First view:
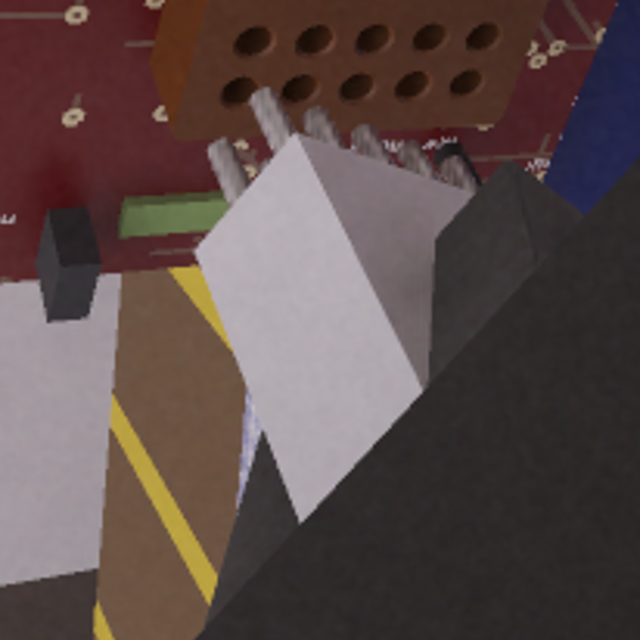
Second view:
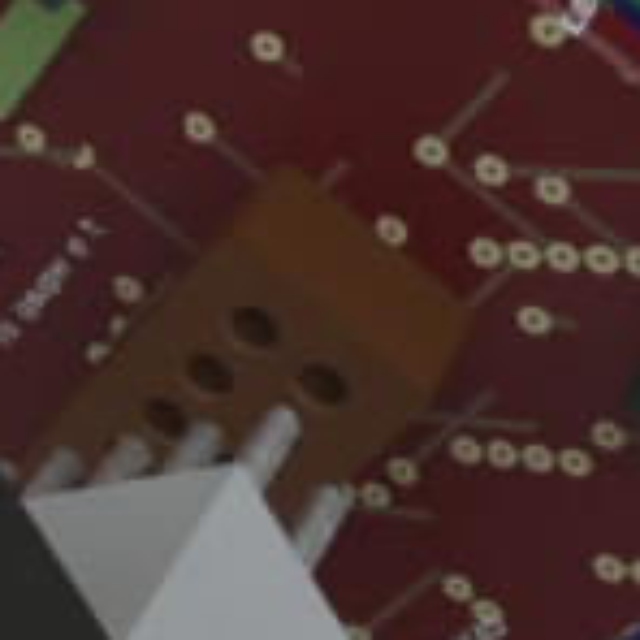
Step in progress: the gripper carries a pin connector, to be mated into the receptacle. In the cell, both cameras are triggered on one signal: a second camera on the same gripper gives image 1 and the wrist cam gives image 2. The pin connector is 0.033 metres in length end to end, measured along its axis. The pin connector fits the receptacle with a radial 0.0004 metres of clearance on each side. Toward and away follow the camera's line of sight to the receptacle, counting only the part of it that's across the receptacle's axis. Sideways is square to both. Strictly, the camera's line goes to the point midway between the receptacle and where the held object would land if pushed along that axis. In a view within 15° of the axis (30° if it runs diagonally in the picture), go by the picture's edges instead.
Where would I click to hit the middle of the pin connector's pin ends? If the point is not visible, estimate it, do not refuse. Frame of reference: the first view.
(342, 157)

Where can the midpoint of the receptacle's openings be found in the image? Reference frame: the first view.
(366, 65)

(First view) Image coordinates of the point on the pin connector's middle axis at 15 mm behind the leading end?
(421, 311)

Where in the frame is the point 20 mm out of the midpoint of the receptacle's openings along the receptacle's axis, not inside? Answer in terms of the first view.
(458, 249)

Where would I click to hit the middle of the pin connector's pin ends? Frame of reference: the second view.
(158, 486)

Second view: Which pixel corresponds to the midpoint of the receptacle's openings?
(196, 449)

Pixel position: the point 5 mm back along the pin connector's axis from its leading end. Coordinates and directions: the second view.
(118, 545)

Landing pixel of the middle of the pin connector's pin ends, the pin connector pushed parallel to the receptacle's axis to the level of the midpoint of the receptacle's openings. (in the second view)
(219, 393)

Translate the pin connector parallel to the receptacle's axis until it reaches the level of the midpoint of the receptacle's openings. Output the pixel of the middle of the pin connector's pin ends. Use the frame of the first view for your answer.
(307, 79)

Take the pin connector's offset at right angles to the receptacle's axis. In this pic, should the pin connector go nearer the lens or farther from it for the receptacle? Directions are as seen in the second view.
Farther

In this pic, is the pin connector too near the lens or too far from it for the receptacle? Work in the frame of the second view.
Too near

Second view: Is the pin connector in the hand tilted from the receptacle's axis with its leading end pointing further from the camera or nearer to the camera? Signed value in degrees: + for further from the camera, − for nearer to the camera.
-3

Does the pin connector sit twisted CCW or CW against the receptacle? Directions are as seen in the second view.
It sits twisted 26° CW.

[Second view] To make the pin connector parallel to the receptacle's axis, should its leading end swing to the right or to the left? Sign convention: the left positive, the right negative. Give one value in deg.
+1

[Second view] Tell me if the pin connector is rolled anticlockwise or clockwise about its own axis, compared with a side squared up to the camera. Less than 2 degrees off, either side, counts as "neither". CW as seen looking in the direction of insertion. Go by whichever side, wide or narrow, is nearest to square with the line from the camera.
Clockwise

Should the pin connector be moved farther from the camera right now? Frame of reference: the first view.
Yes

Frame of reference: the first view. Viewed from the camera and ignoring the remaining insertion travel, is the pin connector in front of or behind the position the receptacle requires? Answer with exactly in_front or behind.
in_front
